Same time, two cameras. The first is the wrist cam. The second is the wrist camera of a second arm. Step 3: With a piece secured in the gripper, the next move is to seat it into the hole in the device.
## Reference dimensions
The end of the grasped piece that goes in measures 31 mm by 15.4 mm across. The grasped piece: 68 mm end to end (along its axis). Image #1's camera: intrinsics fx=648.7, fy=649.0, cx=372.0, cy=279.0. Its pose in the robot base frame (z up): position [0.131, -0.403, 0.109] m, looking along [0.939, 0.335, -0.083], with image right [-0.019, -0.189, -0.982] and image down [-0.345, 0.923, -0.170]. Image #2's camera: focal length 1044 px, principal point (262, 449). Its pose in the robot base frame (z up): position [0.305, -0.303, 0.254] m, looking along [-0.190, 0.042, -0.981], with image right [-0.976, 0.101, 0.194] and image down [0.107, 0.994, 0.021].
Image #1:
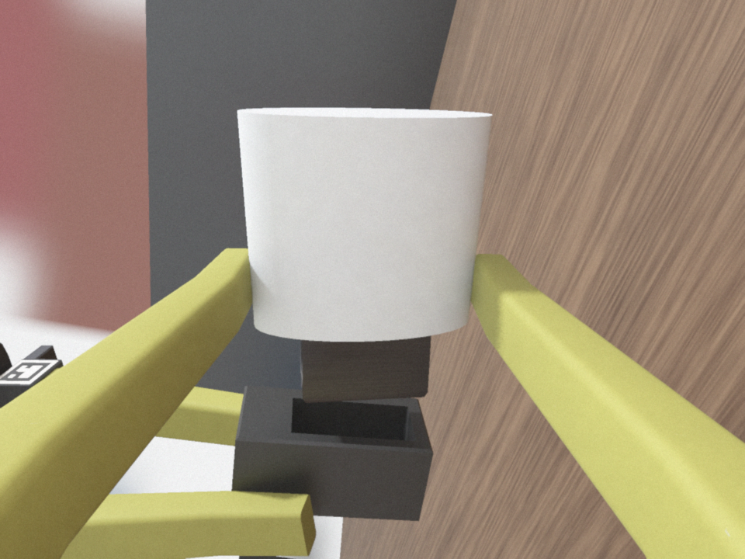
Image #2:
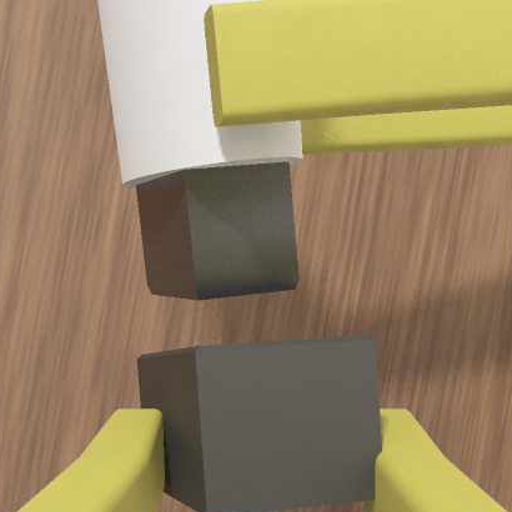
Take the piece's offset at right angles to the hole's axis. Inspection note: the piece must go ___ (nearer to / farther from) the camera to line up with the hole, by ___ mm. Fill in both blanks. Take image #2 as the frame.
Nearer to, 1 mm

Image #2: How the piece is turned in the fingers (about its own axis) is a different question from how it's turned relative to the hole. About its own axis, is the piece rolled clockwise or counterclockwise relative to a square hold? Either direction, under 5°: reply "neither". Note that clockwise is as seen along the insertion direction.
counterclockwise

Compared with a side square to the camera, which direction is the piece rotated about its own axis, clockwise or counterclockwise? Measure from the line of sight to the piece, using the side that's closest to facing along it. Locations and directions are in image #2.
counterclockwise

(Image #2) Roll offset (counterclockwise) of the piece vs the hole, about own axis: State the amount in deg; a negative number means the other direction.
2.8

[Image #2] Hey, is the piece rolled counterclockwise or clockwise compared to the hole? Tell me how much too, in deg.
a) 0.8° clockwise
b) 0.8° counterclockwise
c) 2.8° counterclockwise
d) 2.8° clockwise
c

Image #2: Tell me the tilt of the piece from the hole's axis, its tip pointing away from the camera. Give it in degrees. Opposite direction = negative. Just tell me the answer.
7.1

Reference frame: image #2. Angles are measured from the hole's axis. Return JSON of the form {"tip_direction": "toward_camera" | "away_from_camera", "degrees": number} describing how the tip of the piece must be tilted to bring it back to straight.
{"tip_direction": "toward_camera", "degrees": 7.1}

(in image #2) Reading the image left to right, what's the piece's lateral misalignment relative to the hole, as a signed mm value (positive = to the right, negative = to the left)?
-2 mm

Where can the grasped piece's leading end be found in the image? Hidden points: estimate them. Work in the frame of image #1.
(362, 386)

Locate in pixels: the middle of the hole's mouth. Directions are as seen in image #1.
(352, 418)

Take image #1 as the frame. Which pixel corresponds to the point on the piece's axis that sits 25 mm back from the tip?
(364, 294)

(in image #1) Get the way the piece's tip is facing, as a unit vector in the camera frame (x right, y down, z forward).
[-0.02, 0.95, 0.32]

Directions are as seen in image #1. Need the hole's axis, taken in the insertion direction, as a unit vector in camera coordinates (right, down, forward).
[-0.14, 0.92, 0.36]

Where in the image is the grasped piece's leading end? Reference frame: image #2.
(218, 292)

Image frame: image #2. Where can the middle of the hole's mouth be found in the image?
(238, 346)

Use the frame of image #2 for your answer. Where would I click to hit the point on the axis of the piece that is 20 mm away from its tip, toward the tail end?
(205, 159)

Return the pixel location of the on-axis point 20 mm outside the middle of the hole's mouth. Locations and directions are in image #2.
(229, 216)

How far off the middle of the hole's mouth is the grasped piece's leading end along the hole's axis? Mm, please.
9 mm

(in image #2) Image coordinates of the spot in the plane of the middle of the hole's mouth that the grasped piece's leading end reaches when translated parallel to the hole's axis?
(222, 347)

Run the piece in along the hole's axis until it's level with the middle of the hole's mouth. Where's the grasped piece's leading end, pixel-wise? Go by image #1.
(357, 414)
